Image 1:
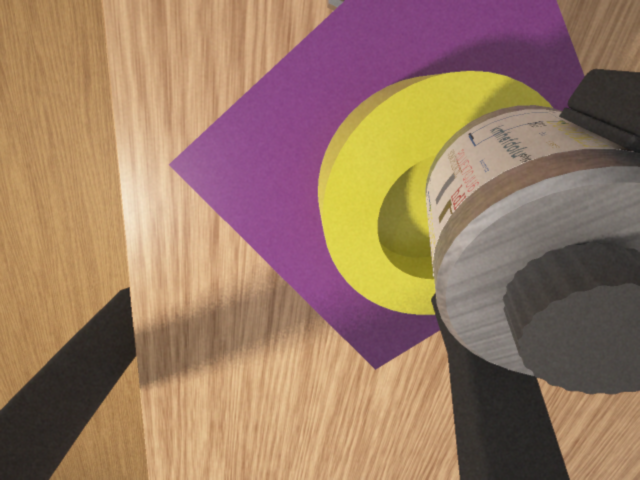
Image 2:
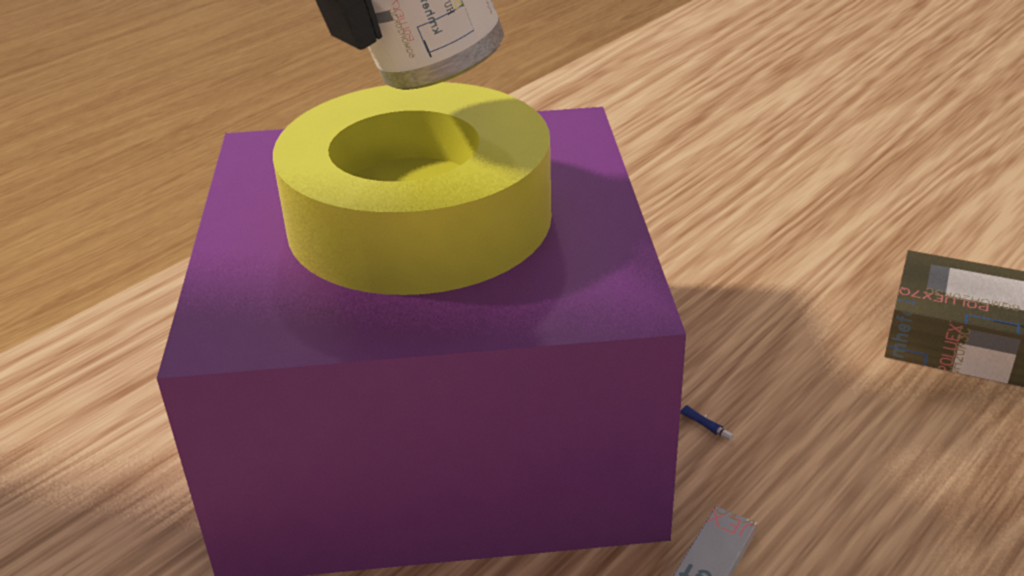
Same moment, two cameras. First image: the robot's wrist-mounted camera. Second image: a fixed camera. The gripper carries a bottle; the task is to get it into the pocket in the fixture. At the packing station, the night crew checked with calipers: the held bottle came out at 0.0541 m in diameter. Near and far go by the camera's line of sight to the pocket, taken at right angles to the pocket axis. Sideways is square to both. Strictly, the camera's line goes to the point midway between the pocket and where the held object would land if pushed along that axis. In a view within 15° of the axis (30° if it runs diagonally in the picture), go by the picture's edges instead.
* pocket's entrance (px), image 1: (444, 220)
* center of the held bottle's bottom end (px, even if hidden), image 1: (504, 184)
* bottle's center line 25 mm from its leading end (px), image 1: (525, 217)
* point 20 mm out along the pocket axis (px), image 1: (464, 238)
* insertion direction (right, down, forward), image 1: [-0.06, -0.41, 0.91]
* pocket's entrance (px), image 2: (404, 143)
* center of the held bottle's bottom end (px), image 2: (445, 59)
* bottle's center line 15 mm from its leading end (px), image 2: (431, 27)
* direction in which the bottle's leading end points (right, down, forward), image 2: [0.34, 0.79, 0.51]
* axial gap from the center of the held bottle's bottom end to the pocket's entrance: 29.4 mm
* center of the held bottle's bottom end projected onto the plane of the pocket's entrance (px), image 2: (449, 123)
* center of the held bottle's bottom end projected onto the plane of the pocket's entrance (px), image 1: (466, 167)
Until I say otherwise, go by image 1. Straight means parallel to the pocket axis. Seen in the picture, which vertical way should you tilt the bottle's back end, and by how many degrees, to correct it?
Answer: Up, 15°
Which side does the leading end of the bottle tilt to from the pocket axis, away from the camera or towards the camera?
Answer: away
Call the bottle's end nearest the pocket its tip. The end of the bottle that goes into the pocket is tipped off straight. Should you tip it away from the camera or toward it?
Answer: toward
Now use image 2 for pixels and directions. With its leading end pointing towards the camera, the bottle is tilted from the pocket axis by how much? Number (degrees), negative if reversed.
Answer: 5
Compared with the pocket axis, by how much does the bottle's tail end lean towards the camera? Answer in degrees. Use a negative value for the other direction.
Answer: -5
